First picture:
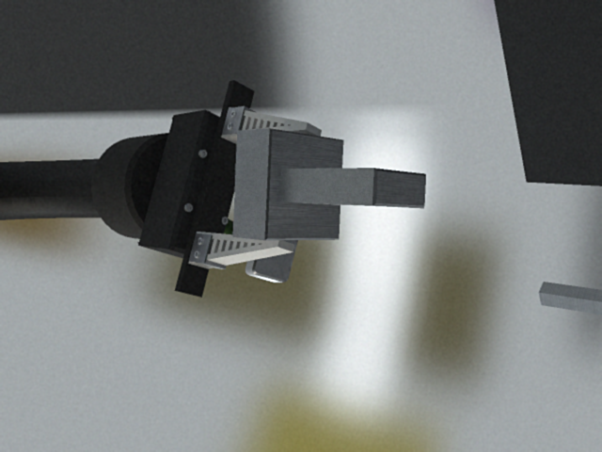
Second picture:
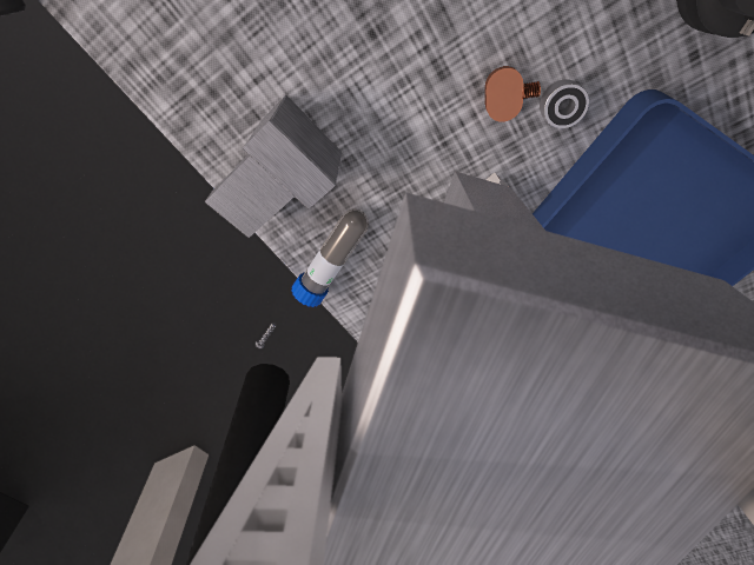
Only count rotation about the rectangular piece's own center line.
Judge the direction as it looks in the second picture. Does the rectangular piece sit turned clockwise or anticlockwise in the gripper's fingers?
Clockwise
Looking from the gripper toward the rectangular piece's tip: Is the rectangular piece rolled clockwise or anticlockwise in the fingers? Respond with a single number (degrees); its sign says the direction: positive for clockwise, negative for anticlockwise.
15
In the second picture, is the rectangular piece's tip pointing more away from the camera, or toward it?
Away
